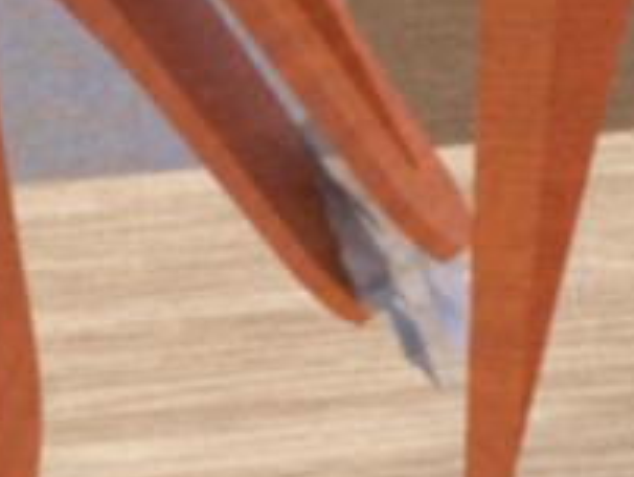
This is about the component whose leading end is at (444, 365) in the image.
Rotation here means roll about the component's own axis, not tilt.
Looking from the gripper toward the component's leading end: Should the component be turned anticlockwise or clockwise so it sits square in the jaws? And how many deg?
Clockwise, 7°
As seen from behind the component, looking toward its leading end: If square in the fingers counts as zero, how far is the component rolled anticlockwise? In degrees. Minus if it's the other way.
+7
